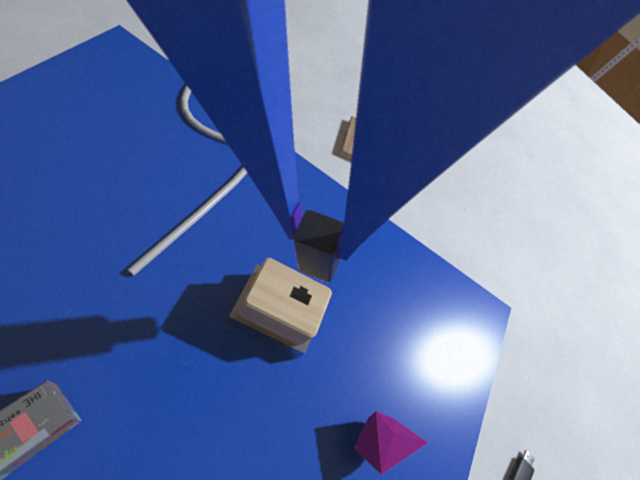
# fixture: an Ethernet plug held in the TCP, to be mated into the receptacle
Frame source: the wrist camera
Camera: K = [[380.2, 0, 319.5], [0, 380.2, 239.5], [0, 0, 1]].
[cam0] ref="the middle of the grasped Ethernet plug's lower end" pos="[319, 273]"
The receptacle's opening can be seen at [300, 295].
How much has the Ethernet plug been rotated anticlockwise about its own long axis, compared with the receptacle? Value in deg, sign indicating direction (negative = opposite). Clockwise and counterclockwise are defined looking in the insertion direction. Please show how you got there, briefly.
Across its tip, its midline runs from [308, 268] to [330, 277]
Matched to the receptacle, that would run from [308, 268] to [330, 277]
So it's rolled about 0°
So: 0

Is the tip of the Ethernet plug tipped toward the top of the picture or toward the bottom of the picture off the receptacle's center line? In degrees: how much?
up, 6°

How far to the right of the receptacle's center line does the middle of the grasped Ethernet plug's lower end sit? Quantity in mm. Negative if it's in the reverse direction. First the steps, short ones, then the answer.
Tip at [319, 273], receptacle at [300, 295]
Gap along the axis ≈ 32.2 mm
Pushed straight in, it lands at [300, 294]
Its miss has a component of 0.4 px to the left
Scale that way ≈ 1.7 px/mm
Offset = 0.4 / 1.7 = 0.2 mm
So: -0.2

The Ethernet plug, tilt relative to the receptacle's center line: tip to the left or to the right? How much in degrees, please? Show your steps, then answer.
Tip at [319, 273]
50 mm back along its center line: [319, 234]
If it were straight, that would be at [363, 225]
The difference has a component of 41.3 px to the left
At about 2.48 px/mm, that's 41.3 / 2.48 = 16.7 mm
Its top leans asin(16.7 / 50) = 20° that way, so its tip points to the right
So: right, 20°

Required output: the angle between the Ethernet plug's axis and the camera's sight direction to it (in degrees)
17°

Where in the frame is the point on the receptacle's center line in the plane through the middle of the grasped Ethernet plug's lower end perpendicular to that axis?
[320, 275]
